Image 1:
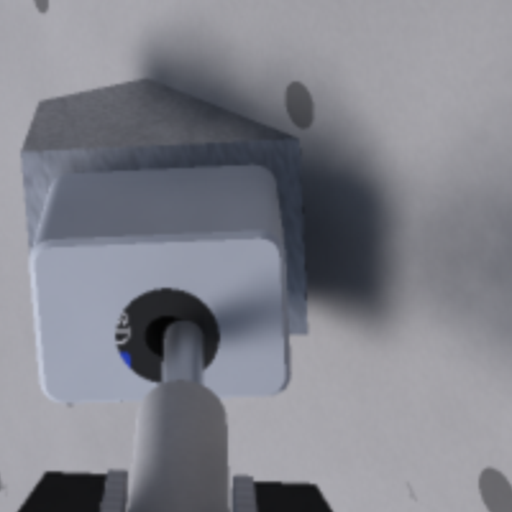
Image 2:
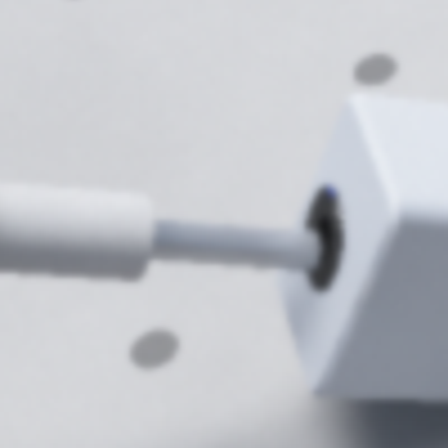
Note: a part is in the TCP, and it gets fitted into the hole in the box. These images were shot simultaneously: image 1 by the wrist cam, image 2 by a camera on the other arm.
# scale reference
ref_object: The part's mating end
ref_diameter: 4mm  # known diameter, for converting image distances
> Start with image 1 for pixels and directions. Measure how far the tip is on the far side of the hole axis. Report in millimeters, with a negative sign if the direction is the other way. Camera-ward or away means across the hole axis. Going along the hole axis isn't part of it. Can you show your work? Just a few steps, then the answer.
Image 1: tip at (184, 335), hole at (167, 336)
Image 2: tip at (317, 251), hole at (324, 238)
Let g be the gap along the axis, d the offset away from image 1's camera, and s the offset to the right in image 1
s ≈ 1.7 mm
In image 1 it looks -0.2 mm out along the axis: 0.42 g + 0.91 d - 0.01 s = -0.2
In image 2 it looks 0.6 mm out along the axis: 0.93 g + 0.26 d + 0.28 s = 0.6
Solving: g = 0.2 mm, d = -0.3 mm
Answer: -0.3
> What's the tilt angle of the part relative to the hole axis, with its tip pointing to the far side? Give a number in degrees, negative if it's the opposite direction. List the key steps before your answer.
Tip at (184, 335)
30 mm back along its center line: (179, 490)
If it were straight, that would be at (179, 488)
The difference has a component of 2.6 px to the far side
At about 10.64 px/mm, that's 2.6 / 10.64 = 0.2 mm
Its rear end leans asin(0.2 / 30) = 0° that way
Answer: 0
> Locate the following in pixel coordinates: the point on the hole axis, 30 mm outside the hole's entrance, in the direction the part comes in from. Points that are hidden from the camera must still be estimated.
(159, 488)
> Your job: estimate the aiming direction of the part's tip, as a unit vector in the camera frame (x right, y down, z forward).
[0.06, -0.24, 0.97]
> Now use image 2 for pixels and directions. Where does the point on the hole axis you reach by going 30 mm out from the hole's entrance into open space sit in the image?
(18, 216)
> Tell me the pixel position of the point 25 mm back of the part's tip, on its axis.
(66, 232)
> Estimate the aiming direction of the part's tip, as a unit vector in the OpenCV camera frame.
[0.86, 0.07, 0.50]
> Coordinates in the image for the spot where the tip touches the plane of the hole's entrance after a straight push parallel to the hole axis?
(318, 252)
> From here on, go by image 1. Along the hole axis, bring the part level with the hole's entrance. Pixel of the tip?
(184, 335)
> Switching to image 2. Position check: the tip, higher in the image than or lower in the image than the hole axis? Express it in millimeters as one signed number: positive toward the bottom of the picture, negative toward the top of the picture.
1.3
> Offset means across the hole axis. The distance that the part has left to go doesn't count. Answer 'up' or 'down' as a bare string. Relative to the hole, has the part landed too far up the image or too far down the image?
down
